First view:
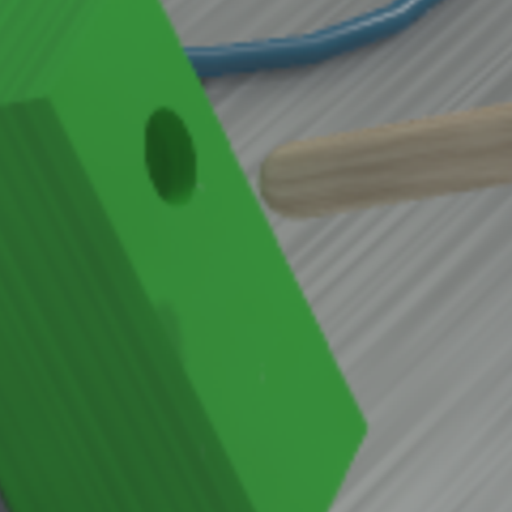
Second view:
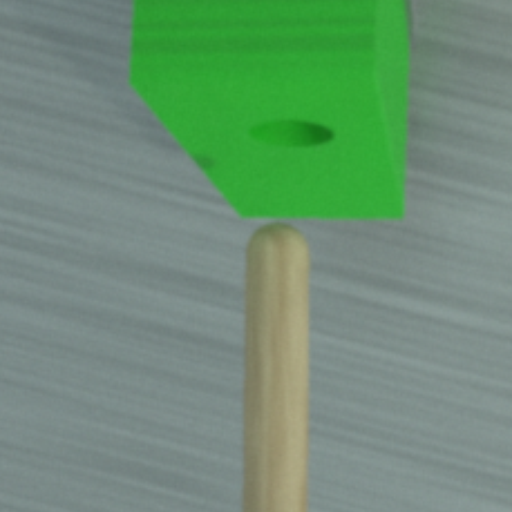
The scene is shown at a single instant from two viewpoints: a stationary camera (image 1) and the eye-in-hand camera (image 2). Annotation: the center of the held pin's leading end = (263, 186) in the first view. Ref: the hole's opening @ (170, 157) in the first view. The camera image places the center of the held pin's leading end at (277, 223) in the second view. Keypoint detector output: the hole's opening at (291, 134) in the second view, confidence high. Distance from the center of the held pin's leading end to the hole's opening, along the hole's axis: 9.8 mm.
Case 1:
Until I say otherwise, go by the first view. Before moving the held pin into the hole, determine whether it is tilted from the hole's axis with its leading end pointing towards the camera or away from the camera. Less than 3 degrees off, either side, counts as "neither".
neither

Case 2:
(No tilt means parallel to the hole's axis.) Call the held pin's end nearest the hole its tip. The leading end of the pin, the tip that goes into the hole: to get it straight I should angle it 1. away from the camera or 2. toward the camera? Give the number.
1

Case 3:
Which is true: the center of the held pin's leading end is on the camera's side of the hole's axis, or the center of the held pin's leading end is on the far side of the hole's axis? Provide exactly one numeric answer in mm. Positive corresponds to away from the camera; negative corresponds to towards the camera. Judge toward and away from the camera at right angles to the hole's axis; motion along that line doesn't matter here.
0.4

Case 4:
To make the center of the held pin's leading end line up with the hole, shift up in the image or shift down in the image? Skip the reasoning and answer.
up

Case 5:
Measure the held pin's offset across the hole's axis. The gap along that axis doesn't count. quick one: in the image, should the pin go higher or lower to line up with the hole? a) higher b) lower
a

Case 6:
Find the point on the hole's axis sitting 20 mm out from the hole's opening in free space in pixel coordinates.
(342, 126)

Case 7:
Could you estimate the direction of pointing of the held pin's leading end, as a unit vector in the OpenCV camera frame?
[-0.84, 0.25, 0.48]

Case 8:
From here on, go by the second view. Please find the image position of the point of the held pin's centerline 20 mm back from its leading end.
(276, 387)

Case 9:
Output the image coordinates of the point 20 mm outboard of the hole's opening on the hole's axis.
(284, 301)

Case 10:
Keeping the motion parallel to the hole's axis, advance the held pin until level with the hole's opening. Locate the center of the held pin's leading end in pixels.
(280, 144)

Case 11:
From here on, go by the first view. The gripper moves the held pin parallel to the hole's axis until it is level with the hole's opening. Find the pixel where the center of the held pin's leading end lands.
(180, 201)
